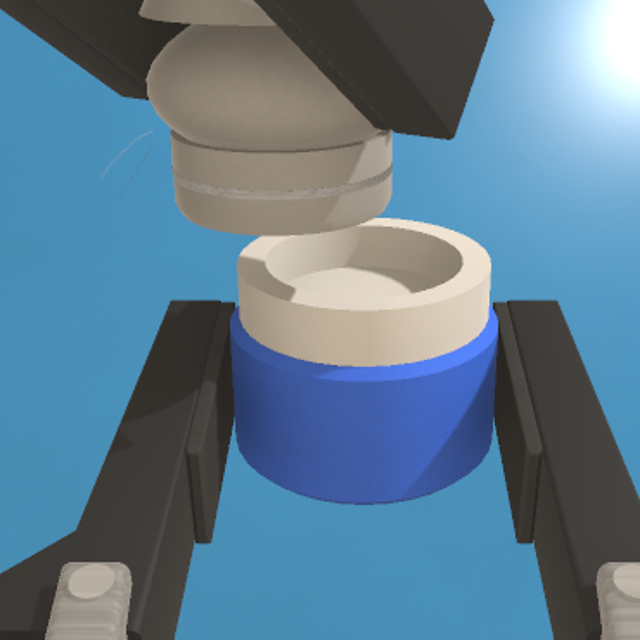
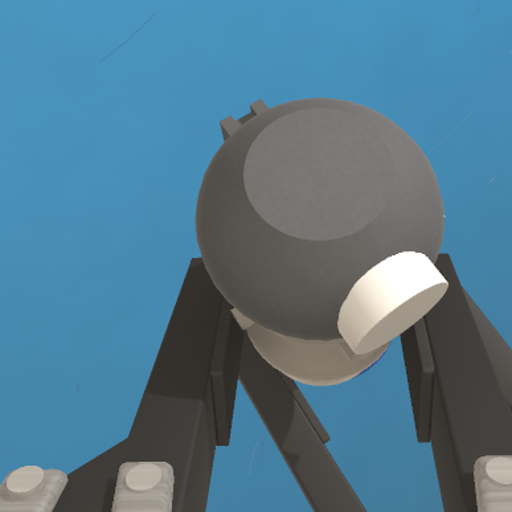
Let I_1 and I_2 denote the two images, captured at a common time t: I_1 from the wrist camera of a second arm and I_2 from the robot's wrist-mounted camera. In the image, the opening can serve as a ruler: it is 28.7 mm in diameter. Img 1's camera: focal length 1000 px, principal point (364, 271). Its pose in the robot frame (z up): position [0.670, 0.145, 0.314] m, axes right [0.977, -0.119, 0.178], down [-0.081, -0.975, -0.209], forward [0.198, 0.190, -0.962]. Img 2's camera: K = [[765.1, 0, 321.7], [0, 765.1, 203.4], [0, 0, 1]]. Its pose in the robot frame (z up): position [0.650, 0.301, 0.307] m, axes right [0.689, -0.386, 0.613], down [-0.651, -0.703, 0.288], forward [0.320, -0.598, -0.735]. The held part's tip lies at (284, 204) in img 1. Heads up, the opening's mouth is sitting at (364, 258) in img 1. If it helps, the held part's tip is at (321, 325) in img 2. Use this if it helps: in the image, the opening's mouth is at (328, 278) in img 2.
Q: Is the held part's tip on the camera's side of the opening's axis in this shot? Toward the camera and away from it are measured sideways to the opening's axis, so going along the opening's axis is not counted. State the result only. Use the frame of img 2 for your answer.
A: yes
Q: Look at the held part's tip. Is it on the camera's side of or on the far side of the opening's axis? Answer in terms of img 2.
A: camera's side
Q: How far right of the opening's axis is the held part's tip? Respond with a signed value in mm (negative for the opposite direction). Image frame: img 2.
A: -0.9
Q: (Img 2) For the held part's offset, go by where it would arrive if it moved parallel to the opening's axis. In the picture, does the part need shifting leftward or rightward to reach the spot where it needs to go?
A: It needs shifting rightward.
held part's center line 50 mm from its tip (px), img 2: (320, 233)
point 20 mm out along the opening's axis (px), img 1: (364, 122)
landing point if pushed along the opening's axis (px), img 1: (287, 289)
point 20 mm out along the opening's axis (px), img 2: (331, 248)
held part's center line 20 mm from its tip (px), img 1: (279, 47)
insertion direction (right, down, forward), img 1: [0.00, 0.93, 0.38]
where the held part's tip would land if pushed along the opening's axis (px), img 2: (320, 339)
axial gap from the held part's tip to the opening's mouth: 12.1 mm
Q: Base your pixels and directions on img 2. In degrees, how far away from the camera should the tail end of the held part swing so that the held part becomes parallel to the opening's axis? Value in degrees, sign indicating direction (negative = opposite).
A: -1
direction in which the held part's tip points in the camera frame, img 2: [0.00, 0.45, 0.89]
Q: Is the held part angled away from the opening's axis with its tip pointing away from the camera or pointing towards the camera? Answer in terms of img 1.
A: towards
